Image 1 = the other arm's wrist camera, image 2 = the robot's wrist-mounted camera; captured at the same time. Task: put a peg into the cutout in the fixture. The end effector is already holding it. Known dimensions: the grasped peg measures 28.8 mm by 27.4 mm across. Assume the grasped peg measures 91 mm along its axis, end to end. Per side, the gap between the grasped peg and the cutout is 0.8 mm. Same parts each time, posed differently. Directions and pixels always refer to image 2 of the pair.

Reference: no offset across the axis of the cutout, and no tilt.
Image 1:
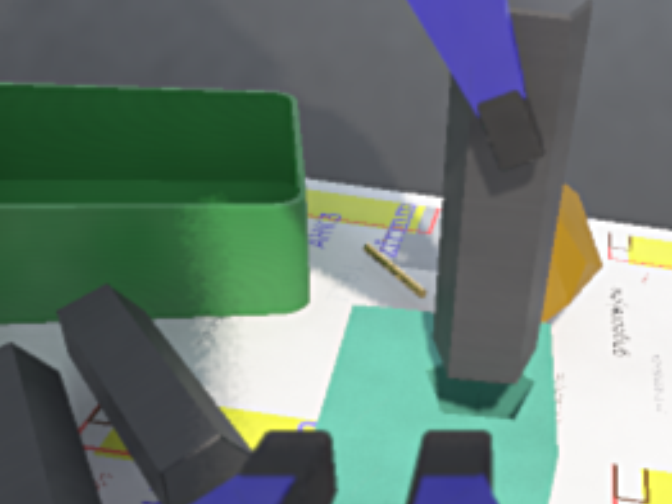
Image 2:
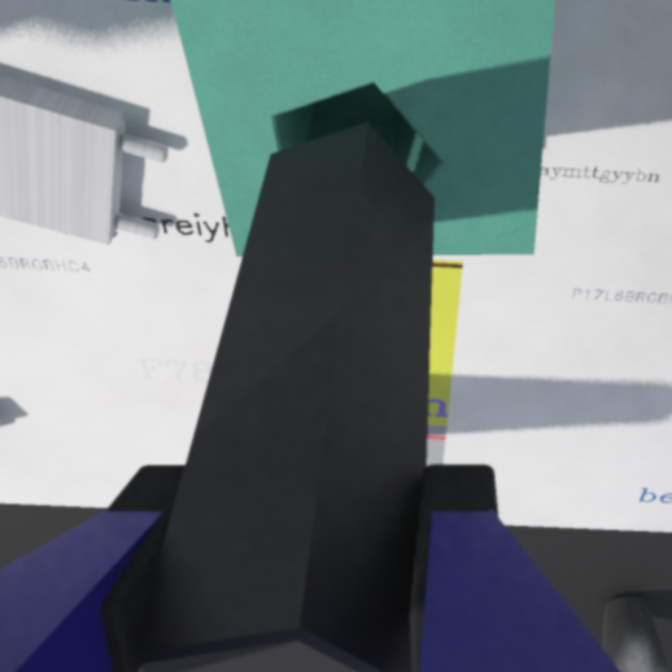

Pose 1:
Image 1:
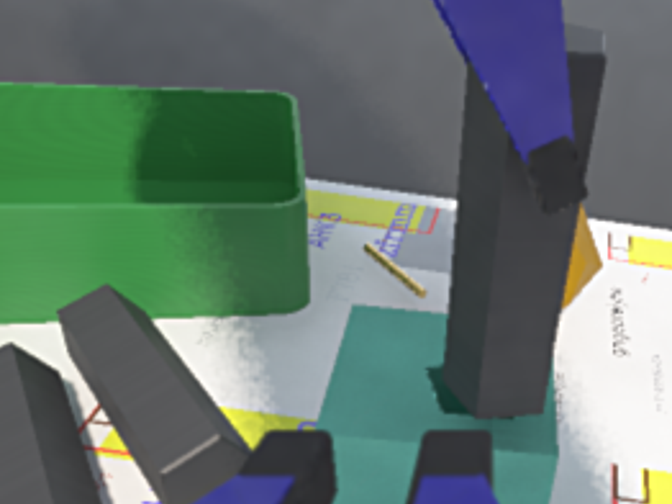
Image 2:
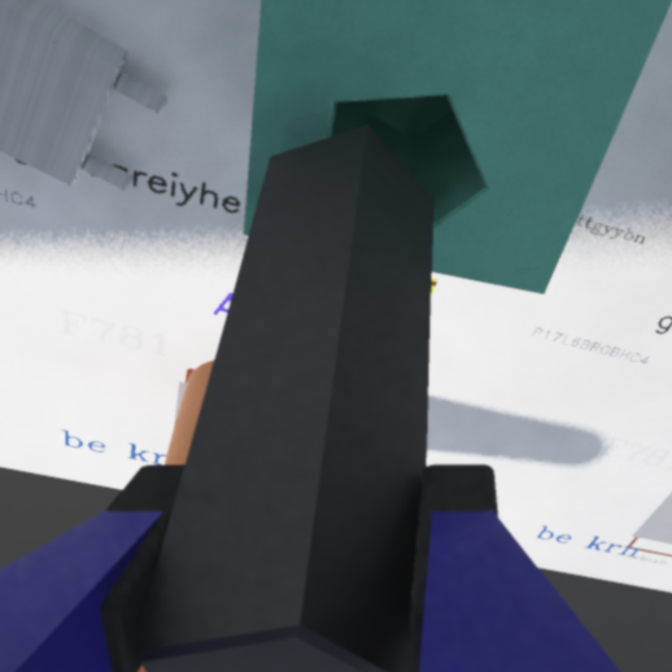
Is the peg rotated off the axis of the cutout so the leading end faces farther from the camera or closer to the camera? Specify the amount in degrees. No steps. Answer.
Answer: 0°

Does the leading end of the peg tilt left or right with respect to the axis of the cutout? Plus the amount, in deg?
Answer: 0°

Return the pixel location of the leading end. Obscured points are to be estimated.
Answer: (348, 198)

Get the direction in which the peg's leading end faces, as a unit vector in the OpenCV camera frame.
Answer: [0.01, -0.75, 0.67]
